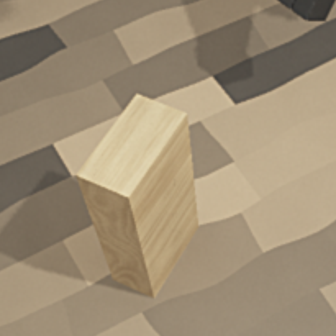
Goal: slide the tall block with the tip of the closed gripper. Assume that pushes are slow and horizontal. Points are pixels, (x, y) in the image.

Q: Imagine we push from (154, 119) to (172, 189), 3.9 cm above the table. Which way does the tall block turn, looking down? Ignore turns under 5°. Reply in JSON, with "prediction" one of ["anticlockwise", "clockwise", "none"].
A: {"prediction": "clockwise"}
